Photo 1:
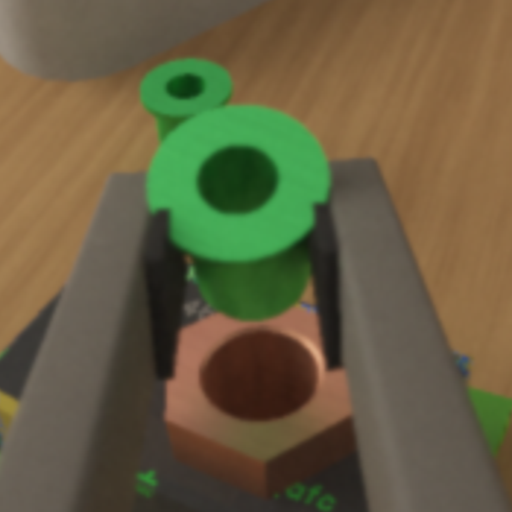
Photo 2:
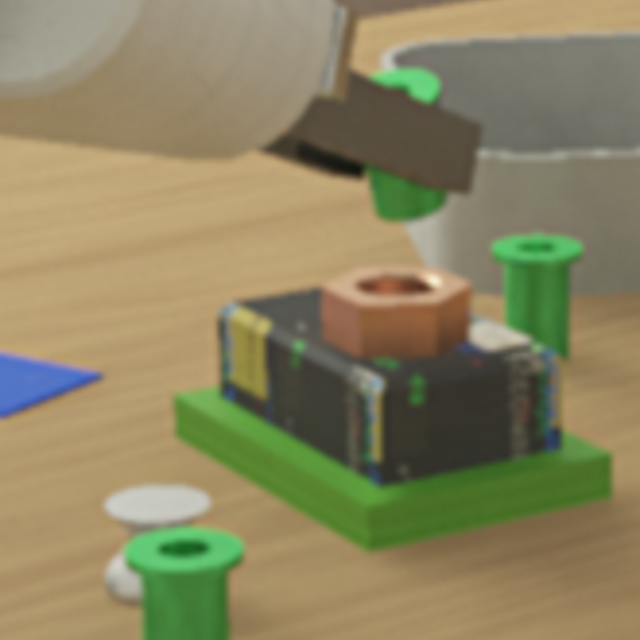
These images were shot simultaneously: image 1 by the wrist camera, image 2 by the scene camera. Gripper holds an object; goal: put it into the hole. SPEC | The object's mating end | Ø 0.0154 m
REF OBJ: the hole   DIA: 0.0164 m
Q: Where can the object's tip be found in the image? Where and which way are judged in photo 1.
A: [253, 270]
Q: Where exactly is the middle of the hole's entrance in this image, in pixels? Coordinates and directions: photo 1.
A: [261, 372]
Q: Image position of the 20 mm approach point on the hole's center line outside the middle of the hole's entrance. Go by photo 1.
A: [254, 284]
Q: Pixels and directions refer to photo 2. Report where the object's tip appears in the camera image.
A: [410, 204]
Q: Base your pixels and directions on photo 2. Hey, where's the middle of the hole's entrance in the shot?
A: [397, 285]
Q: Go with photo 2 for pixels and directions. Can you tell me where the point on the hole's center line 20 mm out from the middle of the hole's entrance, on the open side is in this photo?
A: [396, 190]
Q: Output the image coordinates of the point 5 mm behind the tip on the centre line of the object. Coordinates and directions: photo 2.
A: [406, 183]
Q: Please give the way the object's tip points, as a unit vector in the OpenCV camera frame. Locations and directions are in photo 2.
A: [0.16, 0.89, 0.44]
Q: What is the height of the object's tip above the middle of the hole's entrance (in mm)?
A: 15.5 mm
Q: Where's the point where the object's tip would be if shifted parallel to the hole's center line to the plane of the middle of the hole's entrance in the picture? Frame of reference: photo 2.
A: [411, 277]
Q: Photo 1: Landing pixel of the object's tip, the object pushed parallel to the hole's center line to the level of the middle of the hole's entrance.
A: [258, 338]
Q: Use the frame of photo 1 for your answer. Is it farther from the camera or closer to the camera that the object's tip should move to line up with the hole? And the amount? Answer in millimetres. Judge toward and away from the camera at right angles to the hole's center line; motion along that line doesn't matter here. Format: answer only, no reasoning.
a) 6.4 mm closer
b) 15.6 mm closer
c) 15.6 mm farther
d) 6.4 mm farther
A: a
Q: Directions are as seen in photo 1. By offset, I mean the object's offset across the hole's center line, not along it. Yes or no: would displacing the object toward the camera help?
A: Yes
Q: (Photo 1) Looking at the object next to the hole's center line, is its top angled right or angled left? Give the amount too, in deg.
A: left, 2 degrees
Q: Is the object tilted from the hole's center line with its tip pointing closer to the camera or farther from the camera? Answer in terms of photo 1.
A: farther
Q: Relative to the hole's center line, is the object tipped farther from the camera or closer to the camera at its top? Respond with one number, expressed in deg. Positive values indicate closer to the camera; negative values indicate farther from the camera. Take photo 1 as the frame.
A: 17
